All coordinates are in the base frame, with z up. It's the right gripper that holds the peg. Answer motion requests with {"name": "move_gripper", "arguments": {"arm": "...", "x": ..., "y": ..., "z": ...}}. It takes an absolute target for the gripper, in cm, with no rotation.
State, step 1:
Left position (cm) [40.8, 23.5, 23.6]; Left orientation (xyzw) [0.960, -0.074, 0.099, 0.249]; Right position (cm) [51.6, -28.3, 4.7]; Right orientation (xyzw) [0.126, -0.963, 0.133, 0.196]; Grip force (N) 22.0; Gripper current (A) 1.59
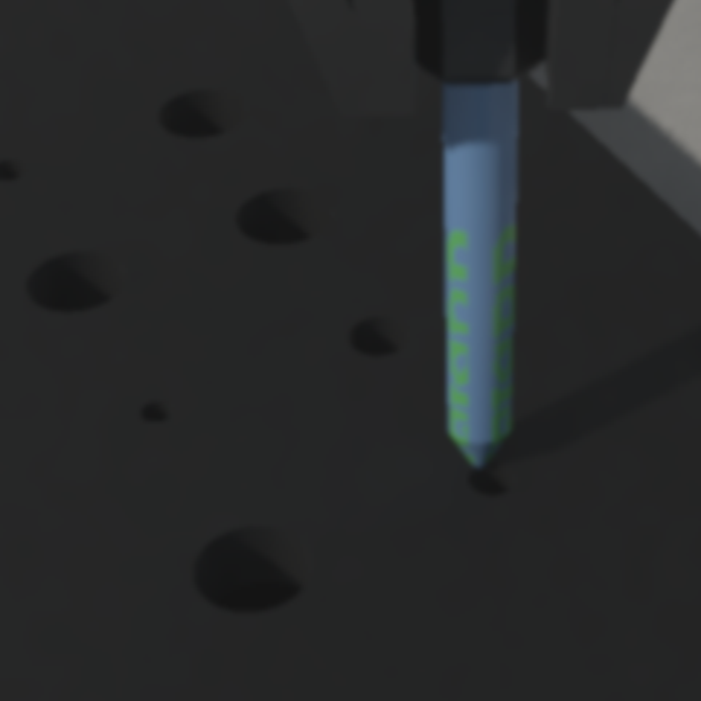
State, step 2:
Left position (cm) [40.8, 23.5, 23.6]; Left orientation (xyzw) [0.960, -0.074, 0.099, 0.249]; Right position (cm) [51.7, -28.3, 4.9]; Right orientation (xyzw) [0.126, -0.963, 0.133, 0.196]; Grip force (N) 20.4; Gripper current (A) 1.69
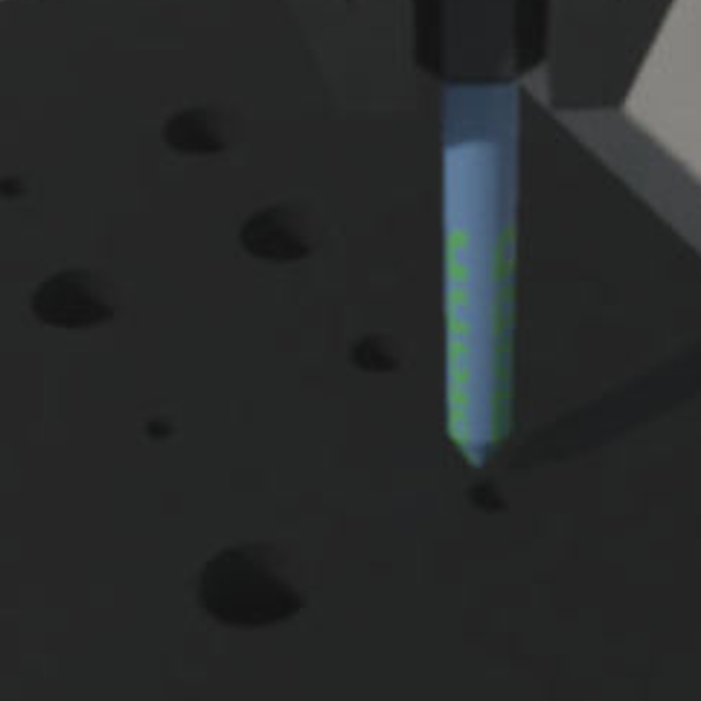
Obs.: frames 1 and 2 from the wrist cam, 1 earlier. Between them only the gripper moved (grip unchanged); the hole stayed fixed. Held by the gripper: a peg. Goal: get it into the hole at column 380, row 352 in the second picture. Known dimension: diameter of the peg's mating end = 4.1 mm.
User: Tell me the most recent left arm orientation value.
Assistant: [0.960, -0.074, 0.099, 0.249]
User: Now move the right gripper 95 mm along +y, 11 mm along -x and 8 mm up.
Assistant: {"name": "move_gripper", "arguments": {"arm": "right", "x": 50.6, "y": -18.8, "z": 5.7}}
